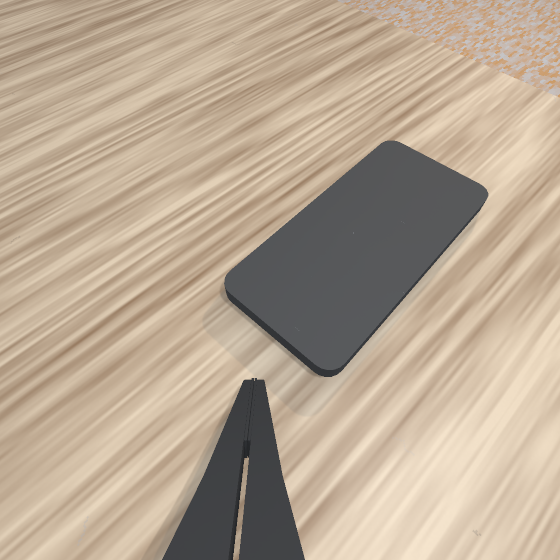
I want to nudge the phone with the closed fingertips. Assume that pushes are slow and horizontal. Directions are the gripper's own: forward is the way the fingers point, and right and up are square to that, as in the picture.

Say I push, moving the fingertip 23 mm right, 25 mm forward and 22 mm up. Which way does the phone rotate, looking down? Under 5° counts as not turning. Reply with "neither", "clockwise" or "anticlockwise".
neither
